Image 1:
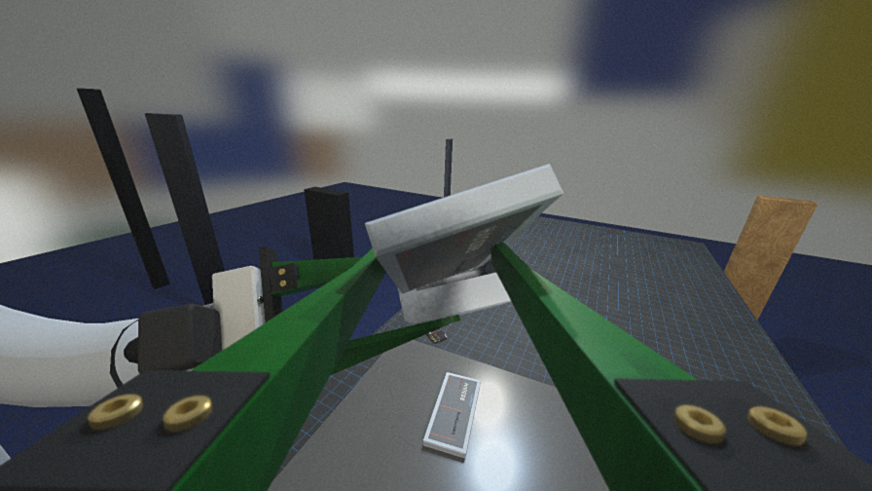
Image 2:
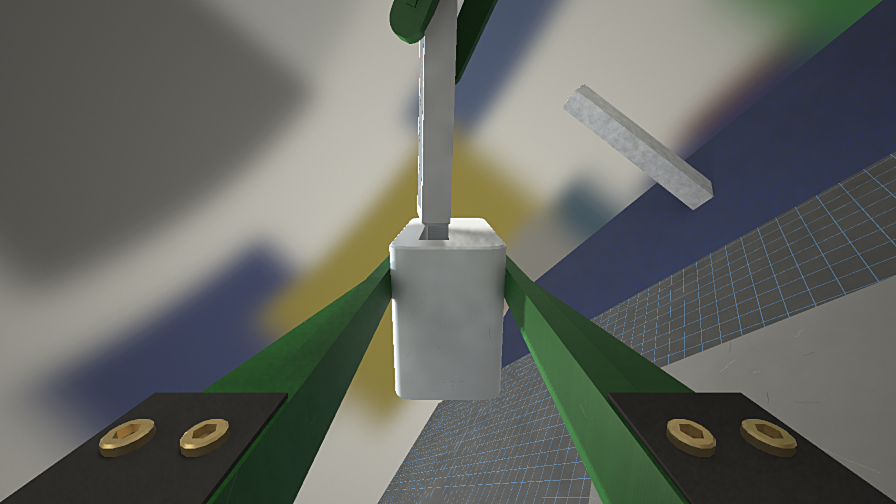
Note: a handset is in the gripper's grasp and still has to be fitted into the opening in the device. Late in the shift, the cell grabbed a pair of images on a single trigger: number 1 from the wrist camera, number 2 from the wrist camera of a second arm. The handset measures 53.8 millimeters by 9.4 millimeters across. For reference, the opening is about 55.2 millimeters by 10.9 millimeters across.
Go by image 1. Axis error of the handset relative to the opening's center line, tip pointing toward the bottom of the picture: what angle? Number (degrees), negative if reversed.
-1.1
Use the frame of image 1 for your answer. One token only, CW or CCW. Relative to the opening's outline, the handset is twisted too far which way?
CCW
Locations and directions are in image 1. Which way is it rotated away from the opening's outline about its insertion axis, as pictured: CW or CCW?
CCW
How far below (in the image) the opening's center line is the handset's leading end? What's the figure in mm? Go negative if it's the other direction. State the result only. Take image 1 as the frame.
0
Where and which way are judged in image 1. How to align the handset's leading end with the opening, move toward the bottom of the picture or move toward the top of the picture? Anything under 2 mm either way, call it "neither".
neither
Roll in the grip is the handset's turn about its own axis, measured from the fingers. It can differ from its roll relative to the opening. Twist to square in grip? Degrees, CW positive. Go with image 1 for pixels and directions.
+20.7°
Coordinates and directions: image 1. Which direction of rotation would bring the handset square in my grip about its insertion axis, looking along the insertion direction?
Clockwise
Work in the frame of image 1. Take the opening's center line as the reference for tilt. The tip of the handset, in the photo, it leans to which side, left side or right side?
left
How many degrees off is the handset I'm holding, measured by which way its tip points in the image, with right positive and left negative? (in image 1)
-3.0°
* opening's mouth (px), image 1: (456, 273)
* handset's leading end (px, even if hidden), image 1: (440, 272)
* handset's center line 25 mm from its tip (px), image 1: (443, 265)
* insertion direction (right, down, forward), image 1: [0.01, 0.25, 0.97]
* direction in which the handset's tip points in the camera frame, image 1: [-0.05, 0.23, 0.97]
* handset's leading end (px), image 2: (430, 219)
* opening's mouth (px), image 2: (436, 228)
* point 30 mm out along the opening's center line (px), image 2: (435, 157)
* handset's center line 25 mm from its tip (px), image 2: (432, 155)
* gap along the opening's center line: 5 mm
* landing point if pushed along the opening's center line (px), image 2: (430, 231)
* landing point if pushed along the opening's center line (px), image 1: (440, 273)
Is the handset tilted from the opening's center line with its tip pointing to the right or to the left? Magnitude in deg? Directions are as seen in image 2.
left, 1.9 degrees
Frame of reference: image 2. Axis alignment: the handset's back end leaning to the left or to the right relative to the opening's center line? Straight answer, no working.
right
